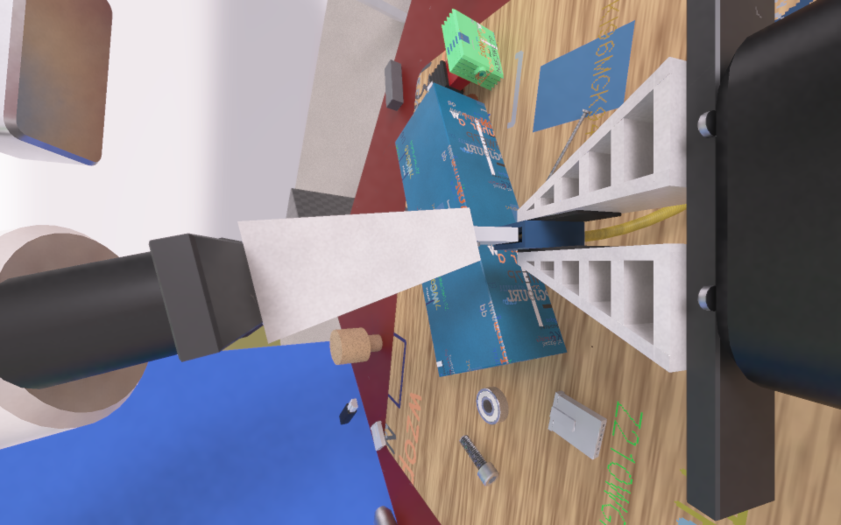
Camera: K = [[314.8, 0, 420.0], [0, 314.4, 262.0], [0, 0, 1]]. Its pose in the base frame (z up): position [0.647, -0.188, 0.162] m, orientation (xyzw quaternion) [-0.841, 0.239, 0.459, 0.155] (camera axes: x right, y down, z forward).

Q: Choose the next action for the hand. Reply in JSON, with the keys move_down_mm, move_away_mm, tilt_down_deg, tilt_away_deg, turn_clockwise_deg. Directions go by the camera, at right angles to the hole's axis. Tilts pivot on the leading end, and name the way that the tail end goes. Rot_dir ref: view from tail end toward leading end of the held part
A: {"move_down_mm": 0.0, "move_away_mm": 0.0, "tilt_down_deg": 0, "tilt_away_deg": 0, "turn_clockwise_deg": 0}

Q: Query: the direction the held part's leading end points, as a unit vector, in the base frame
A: [0.31, -0.15, -0.94]

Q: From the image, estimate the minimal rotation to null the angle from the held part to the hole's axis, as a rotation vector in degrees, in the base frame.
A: [0, 0, 0]
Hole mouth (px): (507,236)
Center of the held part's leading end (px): (505,236)
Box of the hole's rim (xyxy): [495, 226, 522, 245]
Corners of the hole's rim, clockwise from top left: (495,232), (522,226), (522,242), (495,245)
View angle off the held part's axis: 63°
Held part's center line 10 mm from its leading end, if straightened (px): (480,236)
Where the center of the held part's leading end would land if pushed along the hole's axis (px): (507,236)
